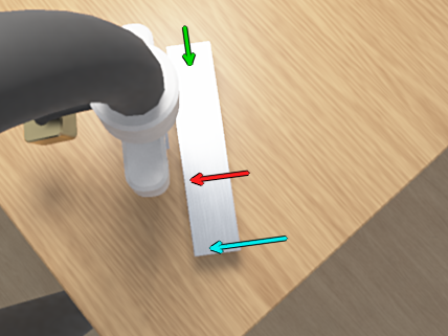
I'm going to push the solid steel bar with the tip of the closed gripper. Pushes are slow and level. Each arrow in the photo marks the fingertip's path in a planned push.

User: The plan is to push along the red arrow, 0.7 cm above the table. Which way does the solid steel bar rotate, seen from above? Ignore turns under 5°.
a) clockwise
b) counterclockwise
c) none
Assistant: a
